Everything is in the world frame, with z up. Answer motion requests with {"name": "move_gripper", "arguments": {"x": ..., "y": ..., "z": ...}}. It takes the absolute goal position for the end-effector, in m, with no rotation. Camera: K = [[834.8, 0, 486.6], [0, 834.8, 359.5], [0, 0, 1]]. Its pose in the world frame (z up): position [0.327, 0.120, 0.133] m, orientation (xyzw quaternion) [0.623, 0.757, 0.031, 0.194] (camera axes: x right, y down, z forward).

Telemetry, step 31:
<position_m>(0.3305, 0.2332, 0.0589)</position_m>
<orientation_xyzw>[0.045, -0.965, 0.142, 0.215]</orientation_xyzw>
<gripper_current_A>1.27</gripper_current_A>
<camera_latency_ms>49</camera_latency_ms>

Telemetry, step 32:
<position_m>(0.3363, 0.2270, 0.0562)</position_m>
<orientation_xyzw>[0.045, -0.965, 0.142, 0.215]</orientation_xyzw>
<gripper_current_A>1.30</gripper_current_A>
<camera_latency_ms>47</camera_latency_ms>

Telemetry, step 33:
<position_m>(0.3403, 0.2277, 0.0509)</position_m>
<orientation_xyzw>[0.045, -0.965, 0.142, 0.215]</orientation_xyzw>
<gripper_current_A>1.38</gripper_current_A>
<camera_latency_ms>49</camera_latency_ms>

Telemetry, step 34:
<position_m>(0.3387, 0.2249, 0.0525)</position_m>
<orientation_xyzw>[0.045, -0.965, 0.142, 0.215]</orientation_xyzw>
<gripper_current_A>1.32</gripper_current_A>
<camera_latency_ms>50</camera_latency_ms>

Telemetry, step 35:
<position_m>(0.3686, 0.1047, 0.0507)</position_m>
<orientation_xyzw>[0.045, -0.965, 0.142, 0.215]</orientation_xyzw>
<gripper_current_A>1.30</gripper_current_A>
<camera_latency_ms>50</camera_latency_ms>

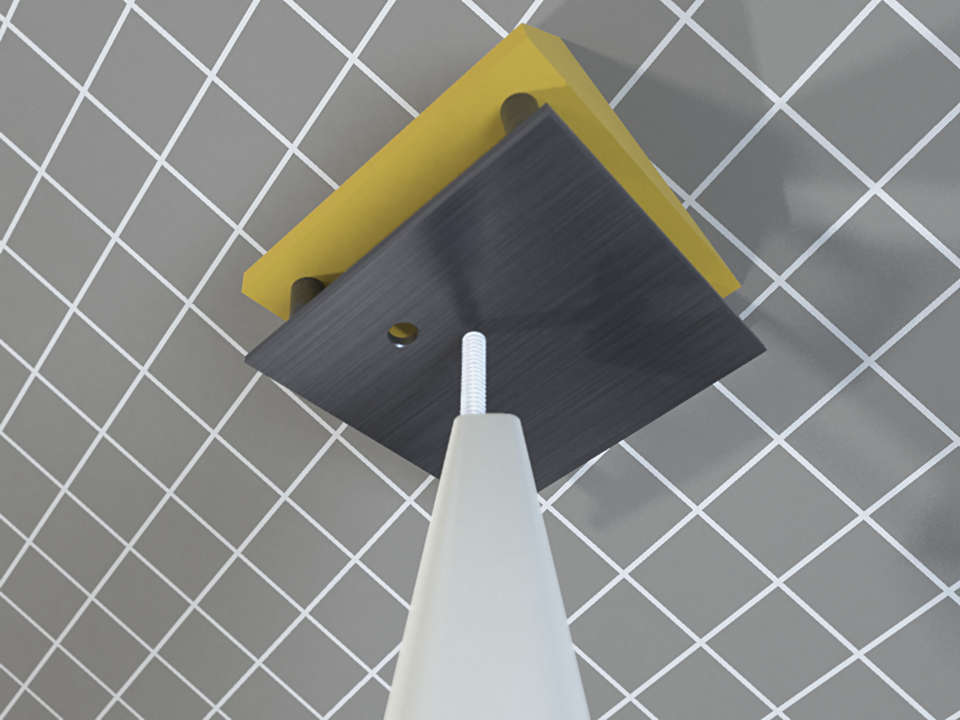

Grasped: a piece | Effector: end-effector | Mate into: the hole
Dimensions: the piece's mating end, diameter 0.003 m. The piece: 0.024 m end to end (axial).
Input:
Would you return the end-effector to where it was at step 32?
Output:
{"name": "move_gripper", "arguments": {"x": 0.3363, "y": 0.2270, "z": 0.0562}}
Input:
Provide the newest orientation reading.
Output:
[0.045, -0.965, 0.142, 0.215]
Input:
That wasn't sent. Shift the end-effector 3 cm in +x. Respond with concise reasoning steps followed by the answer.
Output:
Now at (0.3686, 0.1047, 0.0507)
Move by (0.0300, 0.0000, 0.0000)
x: 0.3686 + 0.0300 = 0.3986
y: 0.1047 + 0.0000 = 0.1047
z: 0.0507 + 0.0000 = 0.0507
Answer: {"name": "move_gripper", "arguments": {"x": 0.3986, "y": 0.1047, "z": 0.0507}}
